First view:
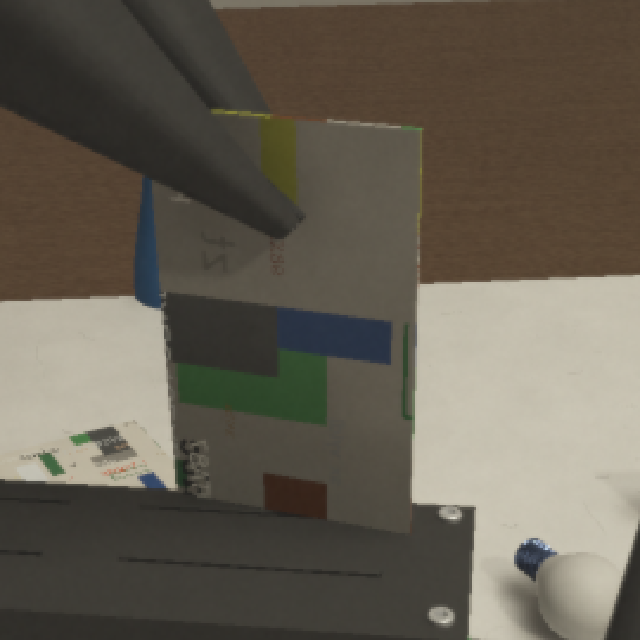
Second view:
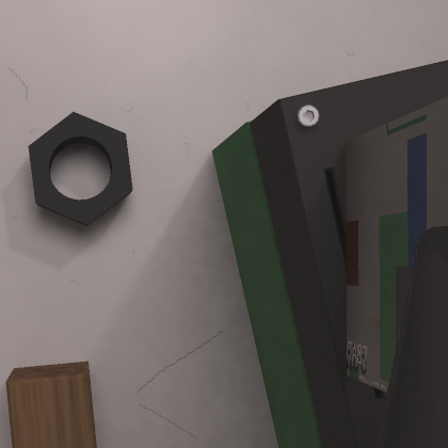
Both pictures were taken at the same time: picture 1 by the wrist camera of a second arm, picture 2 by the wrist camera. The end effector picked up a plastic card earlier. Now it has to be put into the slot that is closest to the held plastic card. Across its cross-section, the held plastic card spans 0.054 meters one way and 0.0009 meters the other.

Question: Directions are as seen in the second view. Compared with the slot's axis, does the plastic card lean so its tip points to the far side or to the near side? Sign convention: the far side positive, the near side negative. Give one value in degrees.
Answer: 0
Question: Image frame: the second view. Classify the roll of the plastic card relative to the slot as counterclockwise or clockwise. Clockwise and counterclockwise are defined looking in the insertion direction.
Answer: clockwise
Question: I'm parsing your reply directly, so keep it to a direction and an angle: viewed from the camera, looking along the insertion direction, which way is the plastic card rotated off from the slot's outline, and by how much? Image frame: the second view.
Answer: clockwise 12°
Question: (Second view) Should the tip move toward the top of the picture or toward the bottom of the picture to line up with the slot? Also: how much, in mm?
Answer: 5.9 mm down
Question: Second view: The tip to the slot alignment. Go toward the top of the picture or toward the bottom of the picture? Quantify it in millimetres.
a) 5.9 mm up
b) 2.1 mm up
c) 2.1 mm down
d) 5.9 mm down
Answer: d
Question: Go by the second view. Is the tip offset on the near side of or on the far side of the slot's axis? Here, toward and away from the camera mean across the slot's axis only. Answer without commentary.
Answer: near side
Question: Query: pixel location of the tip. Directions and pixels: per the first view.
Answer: [290, 512]
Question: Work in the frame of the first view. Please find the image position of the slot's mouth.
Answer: [262, 512]
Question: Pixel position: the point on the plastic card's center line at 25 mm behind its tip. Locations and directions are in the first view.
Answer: [287, 410]
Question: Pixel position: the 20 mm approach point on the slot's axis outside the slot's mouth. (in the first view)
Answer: [259, 431]
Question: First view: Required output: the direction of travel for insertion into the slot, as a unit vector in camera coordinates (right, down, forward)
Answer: [0.02, 0.85, 0.52]
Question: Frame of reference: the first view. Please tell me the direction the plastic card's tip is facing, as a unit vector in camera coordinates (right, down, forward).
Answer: [0.02, 0.85, 0.52]
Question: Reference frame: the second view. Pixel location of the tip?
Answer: [348, 259]
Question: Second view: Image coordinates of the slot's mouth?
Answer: [354, 284]
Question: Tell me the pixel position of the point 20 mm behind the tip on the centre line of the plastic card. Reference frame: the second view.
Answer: [376, 258]
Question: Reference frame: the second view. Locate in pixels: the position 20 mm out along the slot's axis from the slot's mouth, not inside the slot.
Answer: [383, 287]
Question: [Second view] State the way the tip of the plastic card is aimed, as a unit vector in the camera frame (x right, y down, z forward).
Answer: [0.01, -0.02, 1.00]
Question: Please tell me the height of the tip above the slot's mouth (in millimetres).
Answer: 0.2
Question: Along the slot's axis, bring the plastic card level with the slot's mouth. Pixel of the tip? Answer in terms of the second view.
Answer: [347, 259]
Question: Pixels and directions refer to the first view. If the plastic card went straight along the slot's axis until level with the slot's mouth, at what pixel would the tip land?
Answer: [291, 513]
